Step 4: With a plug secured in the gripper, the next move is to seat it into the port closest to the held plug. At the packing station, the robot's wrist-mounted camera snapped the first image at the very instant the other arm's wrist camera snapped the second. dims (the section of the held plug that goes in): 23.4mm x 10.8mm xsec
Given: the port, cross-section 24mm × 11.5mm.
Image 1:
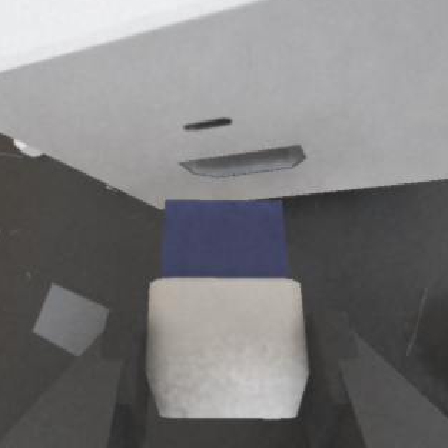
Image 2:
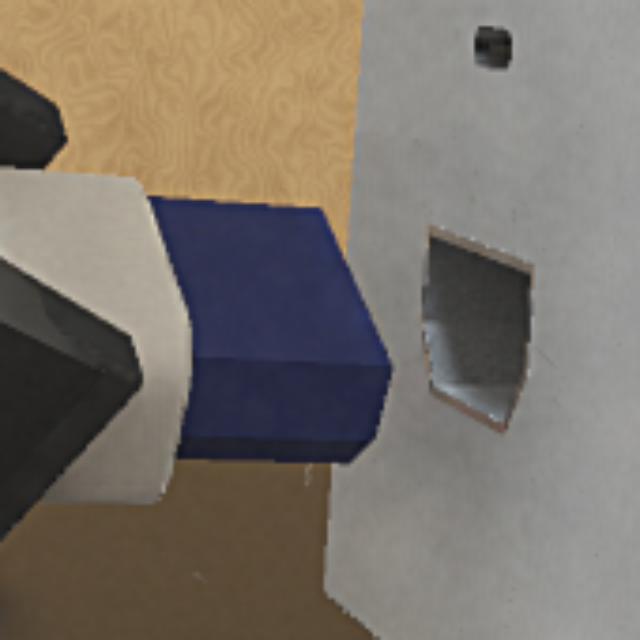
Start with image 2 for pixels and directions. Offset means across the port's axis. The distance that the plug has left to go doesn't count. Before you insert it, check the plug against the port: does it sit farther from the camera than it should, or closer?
Farther
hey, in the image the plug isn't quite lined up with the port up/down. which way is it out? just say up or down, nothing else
down
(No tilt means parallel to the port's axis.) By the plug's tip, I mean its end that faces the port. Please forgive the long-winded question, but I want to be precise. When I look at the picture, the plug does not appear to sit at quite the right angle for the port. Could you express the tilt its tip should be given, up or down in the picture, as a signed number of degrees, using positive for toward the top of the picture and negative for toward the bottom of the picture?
+2°
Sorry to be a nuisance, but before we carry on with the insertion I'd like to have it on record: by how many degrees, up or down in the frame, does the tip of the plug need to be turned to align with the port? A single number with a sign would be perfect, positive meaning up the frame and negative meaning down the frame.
+2°
